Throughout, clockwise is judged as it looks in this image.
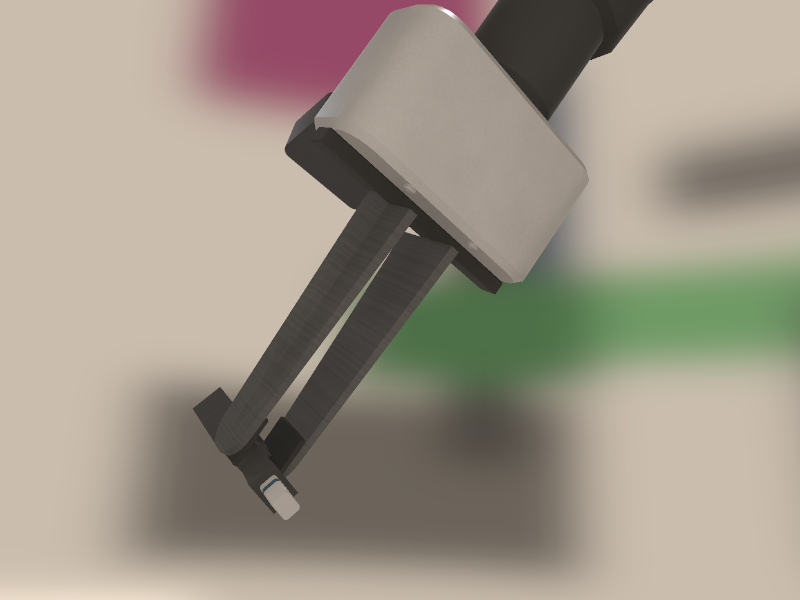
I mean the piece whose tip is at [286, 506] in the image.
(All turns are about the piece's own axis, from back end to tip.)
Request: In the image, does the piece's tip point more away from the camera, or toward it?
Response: Toward

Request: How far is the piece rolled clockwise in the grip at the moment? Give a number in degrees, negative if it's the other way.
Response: 19

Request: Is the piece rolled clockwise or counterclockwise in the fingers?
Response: Clockwise
